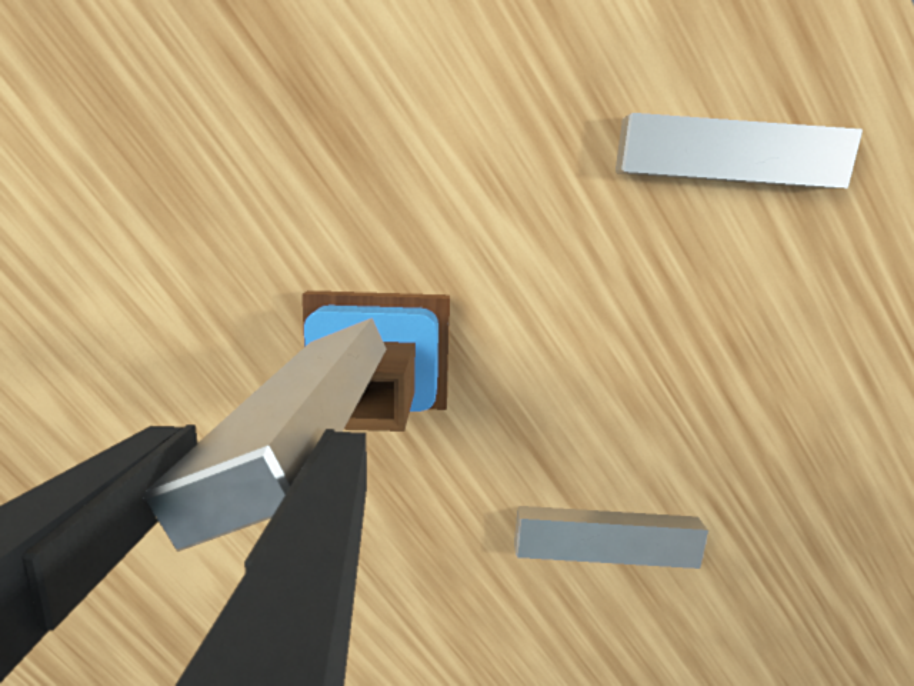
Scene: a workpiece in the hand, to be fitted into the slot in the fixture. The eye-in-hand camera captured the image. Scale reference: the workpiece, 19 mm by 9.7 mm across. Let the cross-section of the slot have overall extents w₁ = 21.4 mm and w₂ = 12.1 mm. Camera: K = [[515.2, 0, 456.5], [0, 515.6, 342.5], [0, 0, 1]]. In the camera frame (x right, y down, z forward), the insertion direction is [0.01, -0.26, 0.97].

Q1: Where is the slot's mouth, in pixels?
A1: x=357, y=401

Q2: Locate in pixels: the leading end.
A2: x=349, y=344

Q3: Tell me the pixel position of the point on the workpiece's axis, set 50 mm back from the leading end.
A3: x=291, y=414

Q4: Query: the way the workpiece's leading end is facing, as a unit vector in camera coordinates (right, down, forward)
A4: [0.01, -0.26, 0.97]

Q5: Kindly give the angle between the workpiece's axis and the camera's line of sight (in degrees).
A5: 19.6°

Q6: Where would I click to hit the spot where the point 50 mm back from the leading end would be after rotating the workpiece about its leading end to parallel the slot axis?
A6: x=291, y=414

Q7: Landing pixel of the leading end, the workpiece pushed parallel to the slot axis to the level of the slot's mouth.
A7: x=352, y=340

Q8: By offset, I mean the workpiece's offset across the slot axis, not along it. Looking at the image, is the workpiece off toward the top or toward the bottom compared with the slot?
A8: It's off toward the top of the image.

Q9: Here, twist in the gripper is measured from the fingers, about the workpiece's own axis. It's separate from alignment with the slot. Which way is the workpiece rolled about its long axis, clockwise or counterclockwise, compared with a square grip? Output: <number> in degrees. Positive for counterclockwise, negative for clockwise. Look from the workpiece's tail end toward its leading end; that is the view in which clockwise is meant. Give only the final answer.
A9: 23.5

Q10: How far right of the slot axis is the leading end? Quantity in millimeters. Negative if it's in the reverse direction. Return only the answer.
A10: -1

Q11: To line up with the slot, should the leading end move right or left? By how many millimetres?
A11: Right, 1 mm

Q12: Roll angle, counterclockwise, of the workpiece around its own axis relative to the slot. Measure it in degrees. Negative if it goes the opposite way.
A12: 23.5
